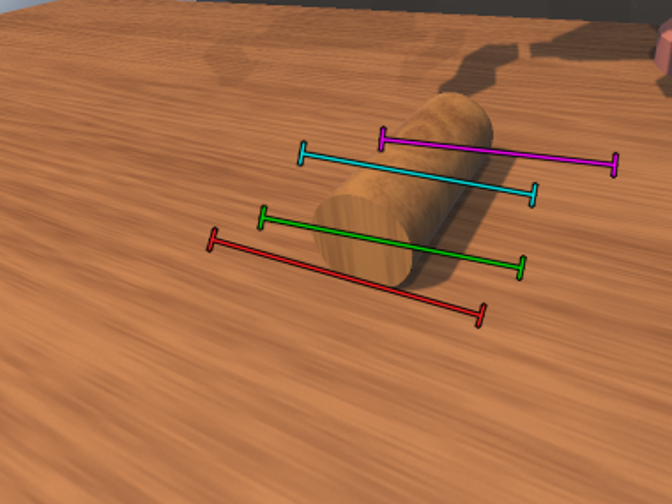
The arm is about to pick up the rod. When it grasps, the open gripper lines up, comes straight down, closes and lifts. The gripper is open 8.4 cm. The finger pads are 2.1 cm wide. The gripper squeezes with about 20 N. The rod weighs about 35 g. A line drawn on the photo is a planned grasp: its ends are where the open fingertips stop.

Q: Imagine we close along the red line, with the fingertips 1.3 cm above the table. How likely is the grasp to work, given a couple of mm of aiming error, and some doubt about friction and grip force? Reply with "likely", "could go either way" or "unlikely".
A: unlikely
